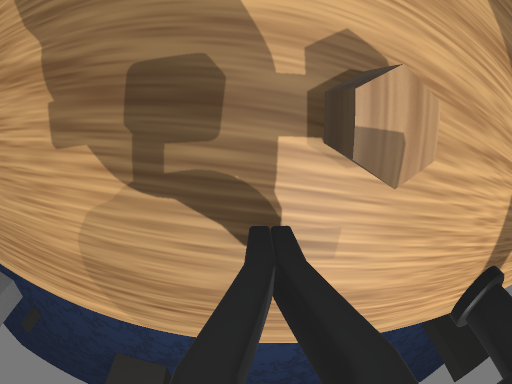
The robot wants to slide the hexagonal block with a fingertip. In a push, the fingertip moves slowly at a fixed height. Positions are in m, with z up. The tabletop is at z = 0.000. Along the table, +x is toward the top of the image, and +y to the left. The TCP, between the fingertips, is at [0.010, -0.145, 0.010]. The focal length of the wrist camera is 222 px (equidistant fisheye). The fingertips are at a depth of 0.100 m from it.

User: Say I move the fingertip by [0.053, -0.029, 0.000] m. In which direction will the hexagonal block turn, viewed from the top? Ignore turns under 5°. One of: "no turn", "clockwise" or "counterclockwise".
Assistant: clockwise
